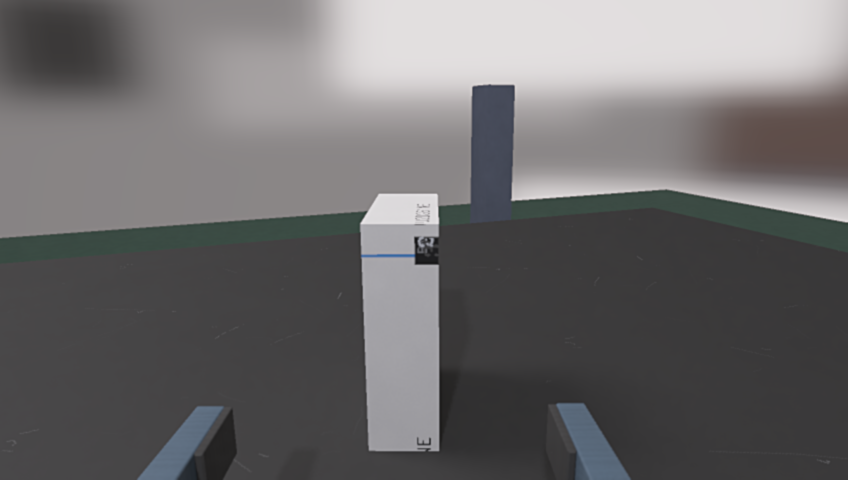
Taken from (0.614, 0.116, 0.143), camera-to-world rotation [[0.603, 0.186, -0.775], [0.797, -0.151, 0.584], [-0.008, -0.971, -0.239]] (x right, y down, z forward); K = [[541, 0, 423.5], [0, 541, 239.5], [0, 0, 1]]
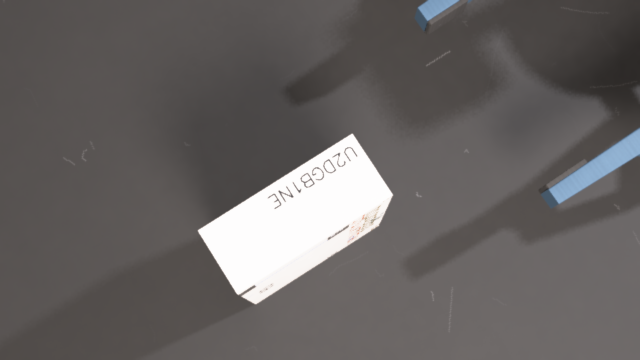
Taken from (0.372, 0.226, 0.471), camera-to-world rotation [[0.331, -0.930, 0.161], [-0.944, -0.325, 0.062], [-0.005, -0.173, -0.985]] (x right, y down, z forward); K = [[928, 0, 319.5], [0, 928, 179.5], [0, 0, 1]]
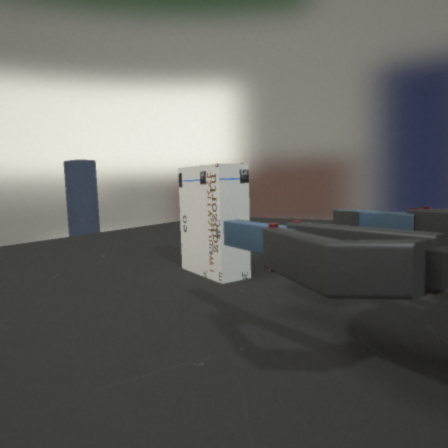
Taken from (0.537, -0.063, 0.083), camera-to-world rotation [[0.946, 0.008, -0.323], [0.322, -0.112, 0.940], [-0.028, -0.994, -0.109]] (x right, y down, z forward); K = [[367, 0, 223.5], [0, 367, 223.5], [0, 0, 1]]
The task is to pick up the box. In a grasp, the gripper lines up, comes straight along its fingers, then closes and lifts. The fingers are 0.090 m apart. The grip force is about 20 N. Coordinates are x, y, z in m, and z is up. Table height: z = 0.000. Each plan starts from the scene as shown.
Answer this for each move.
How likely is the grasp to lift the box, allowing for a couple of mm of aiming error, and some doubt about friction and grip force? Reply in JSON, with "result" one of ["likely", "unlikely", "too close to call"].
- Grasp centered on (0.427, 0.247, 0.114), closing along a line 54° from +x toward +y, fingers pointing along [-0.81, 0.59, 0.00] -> {"result": "unlikely"}
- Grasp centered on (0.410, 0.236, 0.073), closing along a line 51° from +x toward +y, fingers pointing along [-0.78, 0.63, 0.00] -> {"result": "likely"}
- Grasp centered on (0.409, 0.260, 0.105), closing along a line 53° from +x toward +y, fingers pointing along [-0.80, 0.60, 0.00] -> {"result": "too close to call"}
